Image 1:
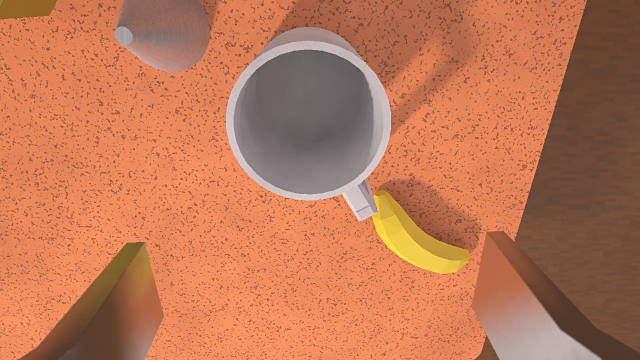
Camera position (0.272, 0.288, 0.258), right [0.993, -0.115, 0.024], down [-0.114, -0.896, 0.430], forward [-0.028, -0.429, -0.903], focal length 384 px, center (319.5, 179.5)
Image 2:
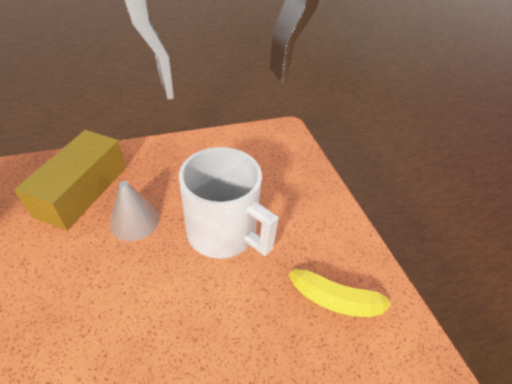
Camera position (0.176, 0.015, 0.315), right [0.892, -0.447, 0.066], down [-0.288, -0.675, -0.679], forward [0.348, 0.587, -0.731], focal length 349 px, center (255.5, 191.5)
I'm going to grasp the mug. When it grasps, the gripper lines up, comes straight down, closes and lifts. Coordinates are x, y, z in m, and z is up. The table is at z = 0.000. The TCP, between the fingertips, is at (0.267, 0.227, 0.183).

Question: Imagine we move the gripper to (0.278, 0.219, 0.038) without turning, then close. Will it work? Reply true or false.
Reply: false

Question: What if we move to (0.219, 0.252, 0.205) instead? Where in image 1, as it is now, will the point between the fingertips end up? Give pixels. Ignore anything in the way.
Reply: (19, 277)

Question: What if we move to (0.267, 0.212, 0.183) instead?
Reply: (326, 323)

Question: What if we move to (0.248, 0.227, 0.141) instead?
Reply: (261, 201)

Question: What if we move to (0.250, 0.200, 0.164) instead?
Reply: (274, 307)

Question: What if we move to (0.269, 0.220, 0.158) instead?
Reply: (328, 241)
